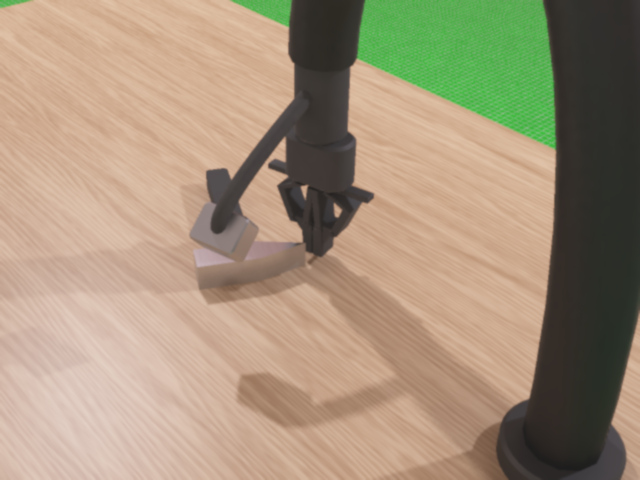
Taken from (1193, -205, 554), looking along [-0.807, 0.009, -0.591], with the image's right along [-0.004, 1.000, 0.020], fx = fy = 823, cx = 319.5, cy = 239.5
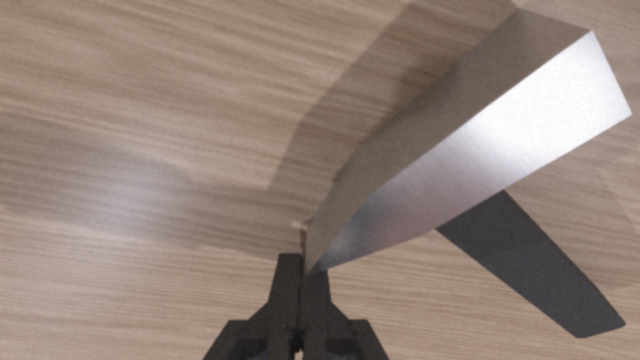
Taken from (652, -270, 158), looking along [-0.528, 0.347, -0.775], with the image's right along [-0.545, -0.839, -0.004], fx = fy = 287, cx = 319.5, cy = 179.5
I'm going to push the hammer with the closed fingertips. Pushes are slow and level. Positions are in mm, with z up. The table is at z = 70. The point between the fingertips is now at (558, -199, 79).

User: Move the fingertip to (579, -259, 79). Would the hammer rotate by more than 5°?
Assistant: Yes
